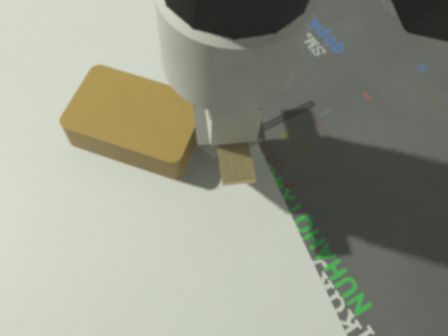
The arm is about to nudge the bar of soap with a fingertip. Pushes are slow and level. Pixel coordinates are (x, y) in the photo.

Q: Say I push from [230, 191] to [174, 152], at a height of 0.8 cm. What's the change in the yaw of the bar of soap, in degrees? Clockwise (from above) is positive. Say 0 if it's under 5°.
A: 0
